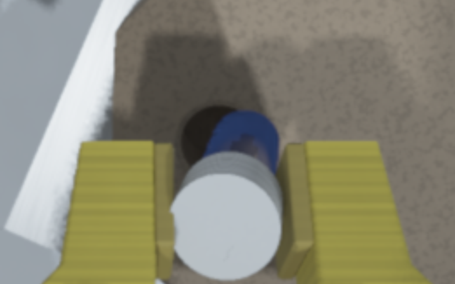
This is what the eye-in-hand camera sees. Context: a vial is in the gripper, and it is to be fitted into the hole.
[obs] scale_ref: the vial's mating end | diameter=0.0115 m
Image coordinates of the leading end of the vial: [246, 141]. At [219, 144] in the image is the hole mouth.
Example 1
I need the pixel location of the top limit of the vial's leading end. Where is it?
[247, 112]
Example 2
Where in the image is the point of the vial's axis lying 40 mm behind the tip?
[225, 221]
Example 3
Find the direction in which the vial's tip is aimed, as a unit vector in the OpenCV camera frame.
[0.19, -0.21, 0.96]
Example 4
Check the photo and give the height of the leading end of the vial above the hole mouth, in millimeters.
6.3 mm
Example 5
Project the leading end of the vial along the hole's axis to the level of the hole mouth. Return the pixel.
[243, 132]
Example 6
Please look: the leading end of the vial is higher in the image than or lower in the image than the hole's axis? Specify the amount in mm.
Higher, 2.2 mm
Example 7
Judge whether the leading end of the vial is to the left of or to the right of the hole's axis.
Right
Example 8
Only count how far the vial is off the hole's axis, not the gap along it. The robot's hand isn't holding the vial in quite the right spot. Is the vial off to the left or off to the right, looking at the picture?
It's off to the right.
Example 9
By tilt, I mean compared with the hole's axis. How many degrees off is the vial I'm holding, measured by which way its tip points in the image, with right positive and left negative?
7°
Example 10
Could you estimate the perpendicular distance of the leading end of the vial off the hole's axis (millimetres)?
4.8 mm
